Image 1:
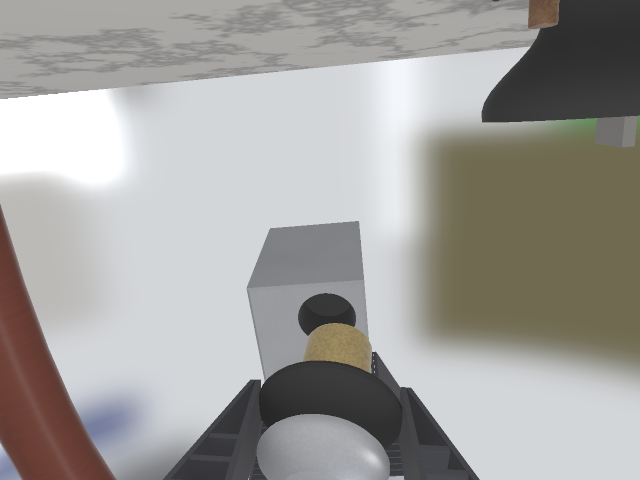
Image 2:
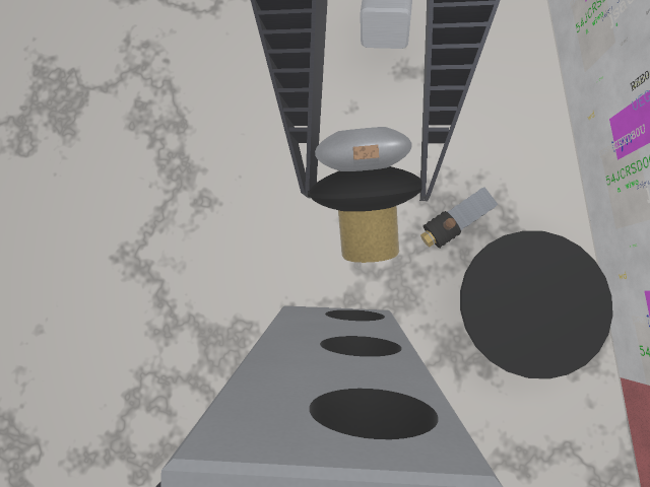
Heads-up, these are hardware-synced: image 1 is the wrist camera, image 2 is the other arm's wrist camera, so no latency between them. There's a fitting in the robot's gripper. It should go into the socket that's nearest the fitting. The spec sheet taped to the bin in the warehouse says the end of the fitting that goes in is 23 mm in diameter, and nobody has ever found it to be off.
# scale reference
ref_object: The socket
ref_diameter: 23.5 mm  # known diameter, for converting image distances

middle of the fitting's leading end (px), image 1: [339, 345]
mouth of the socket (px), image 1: [327, 318]
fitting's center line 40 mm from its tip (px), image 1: [323, 455]
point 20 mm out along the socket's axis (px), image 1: [325, 349]
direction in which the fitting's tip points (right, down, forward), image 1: [0.15, -0.56, 0.81]
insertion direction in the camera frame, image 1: [0.05, -0.39, 0.92]
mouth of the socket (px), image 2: [354, 315]
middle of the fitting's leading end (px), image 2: [370, 255]
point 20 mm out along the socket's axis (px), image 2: [356, 264]
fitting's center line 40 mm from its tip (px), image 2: [363, 154]
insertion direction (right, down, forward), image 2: [-0.04, 1.00, 0.02]
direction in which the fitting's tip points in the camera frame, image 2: [0.09, 0.98, 0.20]
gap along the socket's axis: 24 mm
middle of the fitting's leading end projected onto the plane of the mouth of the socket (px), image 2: [368, 313]
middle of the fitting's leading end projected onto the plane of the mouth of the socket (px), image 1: [339, 308]
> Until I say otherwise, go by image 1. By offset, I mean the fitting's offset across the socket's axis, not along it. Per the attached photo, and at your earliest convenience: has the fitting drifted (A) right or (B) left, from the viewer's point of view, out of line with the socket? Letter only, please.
A
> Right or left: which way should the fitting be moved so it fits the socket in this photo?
left
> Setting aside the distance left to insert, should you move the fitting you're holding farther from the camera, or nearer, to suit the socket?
Farther
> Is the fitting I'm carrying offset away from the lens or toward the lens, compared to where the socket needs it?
It's offset toward the lens.
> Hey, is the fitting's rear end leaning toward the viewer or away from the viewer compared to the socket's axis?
away
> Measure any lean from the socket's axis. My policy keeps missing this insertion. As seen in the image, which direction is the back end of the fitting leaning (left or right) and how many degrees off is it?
Left, 5 degrees
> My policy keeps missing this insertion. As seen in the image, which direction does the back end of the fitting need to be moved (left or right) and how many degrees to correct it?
Right, 5 degrees
